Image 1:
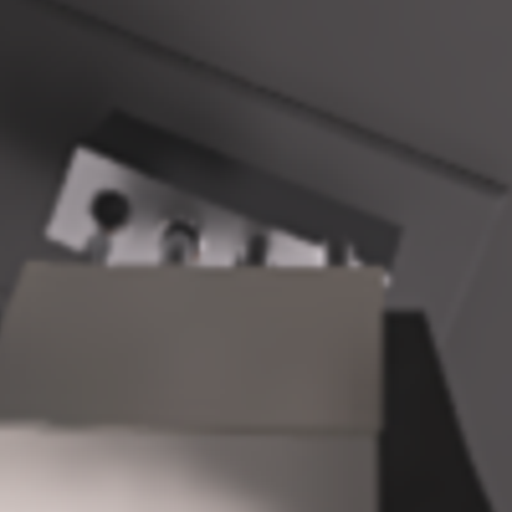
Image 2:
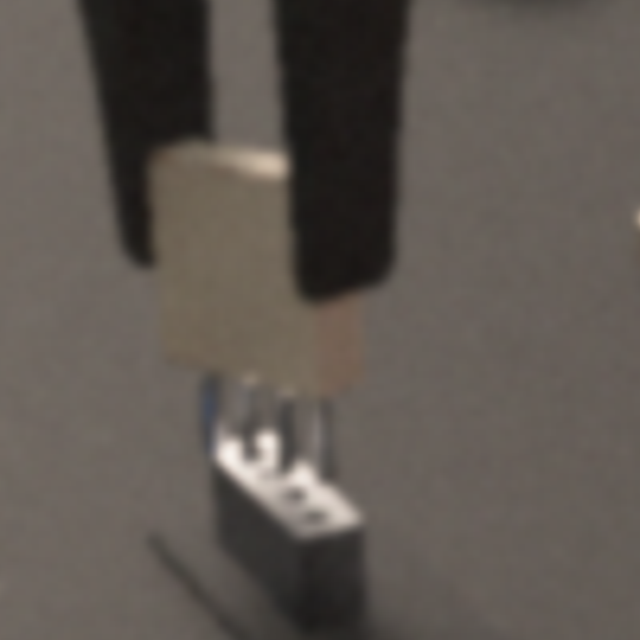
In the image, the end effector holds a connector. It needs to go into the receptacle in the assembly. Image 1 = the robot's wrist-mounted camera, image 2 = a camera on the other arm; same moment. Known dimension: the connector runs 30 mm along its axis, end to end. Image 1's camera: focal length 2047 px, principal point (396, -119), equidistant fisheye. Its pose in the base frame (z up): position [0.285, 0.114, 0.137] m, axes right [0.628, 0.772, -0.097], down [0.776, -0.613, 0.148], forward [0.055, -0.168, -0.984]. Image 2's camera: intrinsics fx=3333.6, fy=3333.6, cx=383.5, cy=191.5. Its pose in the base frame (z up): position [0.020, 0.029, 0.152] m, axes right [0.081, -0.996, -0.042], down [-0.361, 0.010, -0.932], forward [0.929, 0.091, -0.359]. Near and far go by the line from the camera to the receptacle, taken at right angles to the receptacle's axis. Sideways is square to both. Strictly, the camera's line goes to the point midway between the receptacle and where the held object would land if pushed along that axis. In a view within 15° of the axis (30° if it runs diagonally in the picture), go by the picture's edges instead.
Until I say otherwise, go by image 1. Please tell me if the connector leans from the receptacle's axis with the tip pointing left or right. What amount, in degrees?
7 degrees left
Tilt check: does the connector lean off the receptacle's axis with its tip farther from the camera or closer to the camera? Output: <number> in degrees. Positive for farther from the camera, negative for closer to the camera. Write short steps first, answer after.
Tip at (218, 247)
20 mm back along its center line: (189, 391)
If it were straight, that would be at (153, 363)
The difference has a component of 8.8 px farther from the camera
At about 16.26 px/mm, that's 8.8 / 16.26 = 0.5 mm
Its tail end leans asin(0.5 / 20) = 1° that way, so its tip points closer to the camera
Final answer: -1
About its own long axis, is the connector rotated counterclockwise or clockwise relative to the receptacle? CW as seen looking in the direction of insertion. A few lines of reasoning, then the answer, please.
Across its tip, its midline runs from (87, 245) to (350, 248)
Matched to the receptacle, that would run from (93, 202) to (342, 291)
So it's rolled about 21° counterclockwise
Final answer: Counterclockwise
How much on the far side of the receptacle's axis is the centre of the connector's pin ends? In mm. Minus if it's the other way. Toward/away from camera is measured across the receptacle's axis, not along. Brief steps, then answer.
Image 1: tip at (218, 247), receptacle at (215, 256)
Image 2: tip at (269, 467), receptacle at (284, 483)
Let g be the gap along the axis, d the offset away from image 1's camera, and s the offset to the right in image 1
s ≈ -0.1 mm
In image 1 it looks -0.6 mm out along the axis: 0.37 g + 0.93 d = -0.6
In image 2 it looks 1.7 mm out along the axis: 0.9 g + 0.11 d + 0.42 s = 1.7
Solving: g = 2.1 mm, d = -1.5 mm
Final answer: -1.5
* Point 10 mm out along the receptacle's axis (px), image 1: (185, 309)
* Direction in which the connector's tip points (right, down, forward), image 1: [0.00, -0.23, 0.97]
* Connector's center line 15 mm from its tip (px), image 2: (259, 315)
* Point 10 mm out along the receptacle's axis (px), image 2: (279, 388)
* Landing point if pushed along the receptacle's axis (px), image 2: (270, 487)
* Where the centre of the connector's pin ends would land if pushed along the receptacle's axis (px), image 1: (224, 237)
